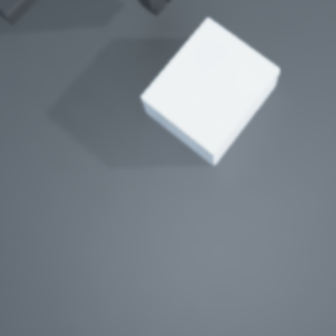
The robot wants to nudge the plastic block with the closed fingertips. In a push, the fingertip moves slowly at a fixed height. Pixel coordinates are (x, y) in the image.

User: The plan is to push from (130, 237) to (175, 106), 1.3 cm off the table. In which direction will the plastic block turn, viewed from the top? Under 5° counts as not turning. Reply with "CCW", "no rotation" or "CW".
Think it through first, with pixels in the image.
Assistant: In the image, it goes mostly up.
The center of mass is at (210, 91).
The push's line passes left of the center of mass.
Pushing up, left of the center of mass, turns it clockwise.
Answer: CW
